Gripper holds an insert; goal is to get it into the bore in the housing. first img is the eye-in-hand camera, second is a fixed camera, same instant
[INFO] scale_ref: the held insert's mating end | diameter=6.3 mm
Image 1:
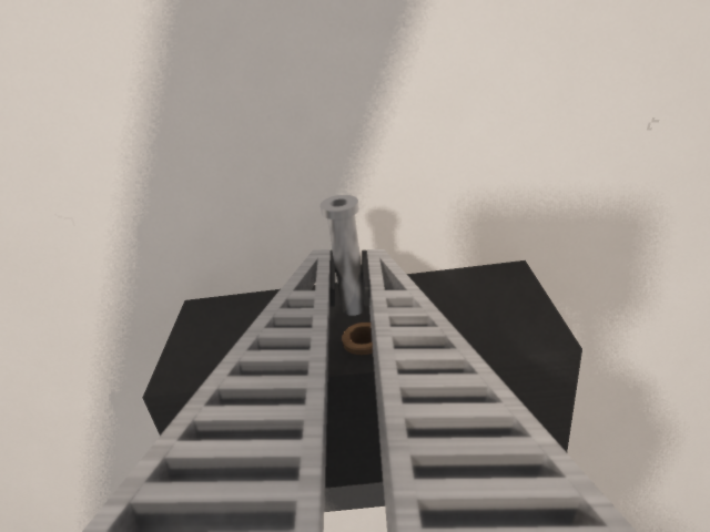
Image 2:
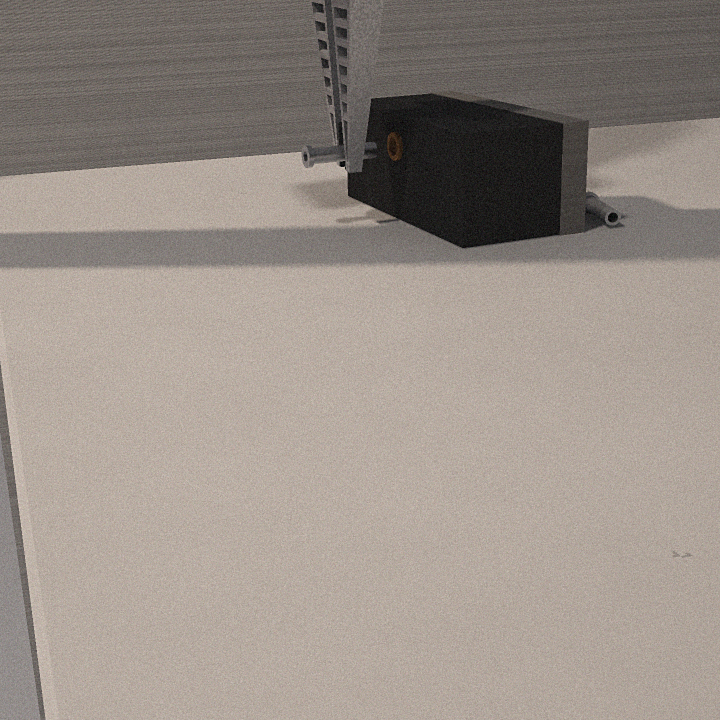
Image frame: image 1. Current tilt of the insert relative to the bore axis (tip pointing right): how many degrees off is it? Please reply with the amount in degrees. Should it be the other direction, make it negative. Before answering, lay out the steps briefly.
Tip at [354, 307]
20 mm back along its center line: [344, 237]
If it were straight, that would be at [344, 237]
The difference has a component of 0.0 px left
At about 4.34 px/mm, that's 0.0 / 4.34 = 0.0 mm
Its back end leans asin(0.0 / 20) = 0° that way
=> 0

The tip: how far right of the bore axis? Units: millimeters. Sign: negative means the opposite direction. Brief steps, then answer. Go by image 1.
Tip at [354, 307], bore at [363, 334]
Gap along the axis ≈ 8.6 mm
Pushed straight in, it lands at [358, 334]
Its miss has a component of 5.3 px left
Scale that way ≈ 3.86 px/mm
Offset = 5.3 / 3.86 = 1.4 mm
=> -1.4

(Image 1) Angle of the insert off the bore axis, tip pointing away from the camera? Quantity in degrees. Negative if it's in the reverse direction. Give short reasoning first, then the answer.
If it were straight, the insert would be seen about 54° from end-on
It's seen about 54° from end-on
Its back end leans 54 - 54 = 0°
=> 0

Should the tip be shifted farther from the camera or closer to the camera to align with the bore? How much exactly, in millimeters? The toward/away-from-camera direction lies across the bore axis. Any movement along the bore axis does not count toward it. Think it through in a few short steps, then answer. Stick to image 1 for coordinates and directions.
Image 1: tip at [354, 307], bore at [363, 334]
Image 2: tip at [374, 149], bore at [392, 146]
Let g be the gap along the axis, d the offset away from image 1's camera, and s the offset to the right in image 1
s ≈ -1.4 mm
In image 1 it looks 7.0 mm out along the axis: 0.78 g + 0.63 d = 7.0
In image 2 it looks 0.6 mm across the axis (down is positive): 0.99 d - 0.14 s = 0.6
Solving: g = 8.6 mm, d = 0.4 mm
=> closer, 0.4 mm
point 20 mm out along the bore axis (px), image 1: [354, 269]
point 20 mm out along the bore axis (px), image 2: [346, 151]
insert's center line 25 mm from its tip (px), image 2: [314, 155]
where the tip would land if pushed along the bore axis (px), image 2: [394, 147]
